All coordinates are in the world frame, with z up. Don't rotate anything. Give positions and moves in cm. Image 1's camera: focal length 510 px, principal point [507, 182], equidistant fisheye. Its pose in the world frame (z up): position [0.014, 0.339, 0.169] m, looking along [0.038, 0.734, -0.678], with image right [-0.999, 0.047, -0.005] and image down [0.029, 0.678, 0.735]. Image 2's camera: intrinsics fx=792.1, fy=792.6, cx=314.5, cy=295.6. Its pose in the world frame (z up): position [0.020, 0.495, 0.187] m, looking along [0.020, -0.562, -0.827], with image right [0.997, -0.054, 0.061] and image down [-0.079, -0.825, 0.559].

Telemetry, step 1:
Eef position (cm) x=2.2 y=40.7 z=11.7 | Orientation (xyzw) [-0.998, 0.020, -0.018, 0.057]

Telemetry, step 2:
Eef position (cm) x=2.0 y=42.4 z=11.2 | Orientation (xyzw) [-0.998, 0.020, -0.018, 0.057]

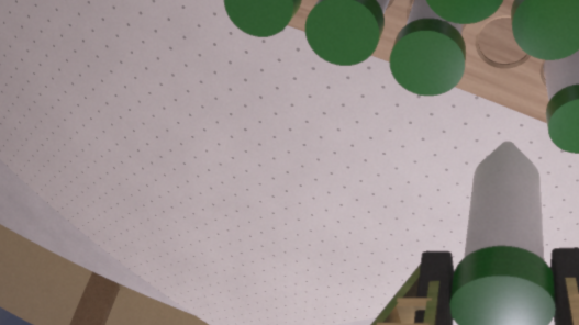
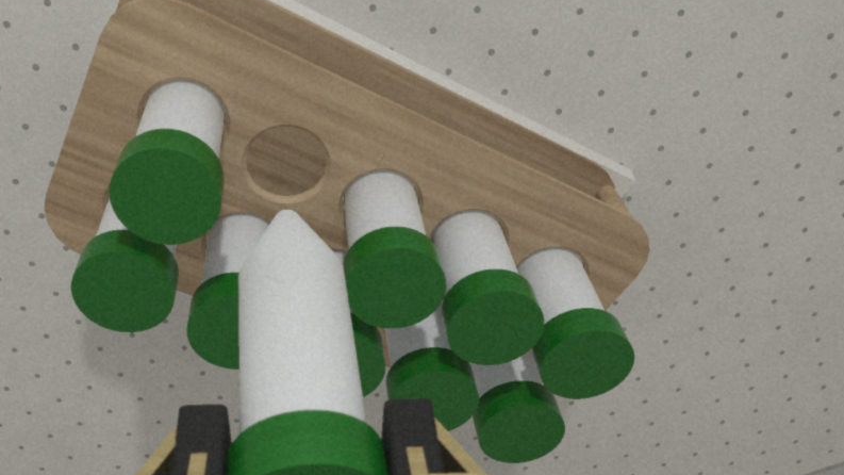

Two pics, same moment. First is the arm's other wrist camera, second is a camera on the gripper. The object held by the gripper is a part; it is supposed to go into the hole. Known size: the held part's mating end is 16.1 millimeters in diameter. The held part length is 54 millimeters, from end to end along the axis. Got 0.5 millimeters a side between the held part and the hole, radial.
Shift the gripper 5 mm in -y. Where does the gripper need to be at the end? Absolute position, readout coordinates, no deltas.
x=2.0 y=41.9 z=11.2
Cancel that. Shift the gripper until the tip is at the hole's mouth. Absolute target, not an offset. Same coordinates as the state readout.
x=2.0 y=41.6 z=7.3
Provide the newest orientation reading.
[-0.998, 0.020, -0.018, 0.057]
